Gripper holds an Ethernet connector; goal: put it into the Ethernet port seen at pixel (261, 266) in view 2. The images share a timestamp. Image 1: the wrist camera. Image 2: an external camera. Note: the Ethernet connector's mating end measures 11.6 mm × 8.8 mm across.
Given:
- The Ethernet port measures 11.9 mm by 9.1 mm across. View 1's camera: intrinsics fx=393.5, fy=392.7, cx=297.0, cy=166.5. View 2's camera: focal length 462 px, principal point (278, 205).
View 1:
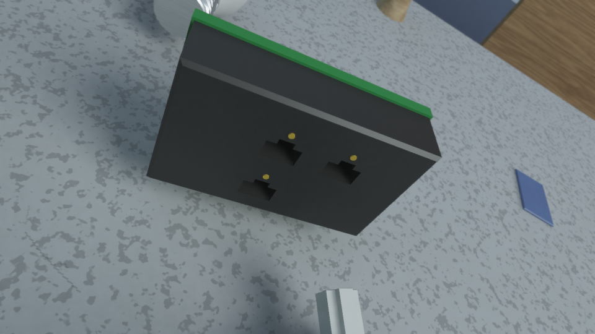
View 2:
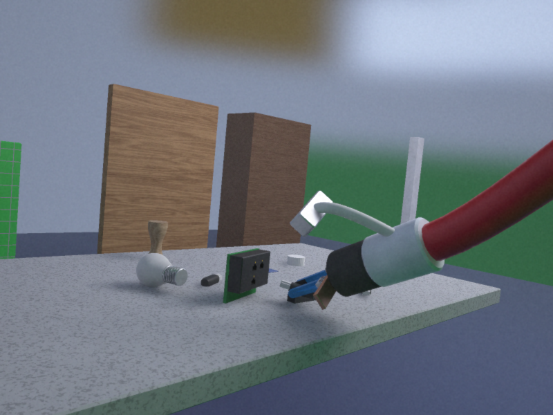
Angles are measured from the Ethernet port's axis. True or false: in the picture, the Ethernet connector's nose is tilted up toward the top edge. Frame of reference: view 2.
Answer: True
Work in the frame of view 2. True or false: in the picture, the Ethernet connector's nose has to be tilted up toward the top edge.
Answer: False
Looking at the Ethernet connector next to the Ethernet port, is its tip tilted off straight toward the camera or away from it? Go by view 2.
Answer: Its tip is tilted off toward the camera.
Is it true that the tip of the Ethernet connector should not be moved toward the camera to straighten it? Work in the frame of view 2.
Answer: Yes
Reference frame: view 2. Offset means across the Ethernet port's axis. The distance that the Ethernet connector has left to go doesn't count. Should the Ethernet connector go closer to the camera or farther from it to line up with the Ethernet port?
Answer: Closer
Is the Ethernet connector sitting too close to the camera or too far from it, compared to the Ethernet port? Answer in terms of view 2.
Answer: Too far
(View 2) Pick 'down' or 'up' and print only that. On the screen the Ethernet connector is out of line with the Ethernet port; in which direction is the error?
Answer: down
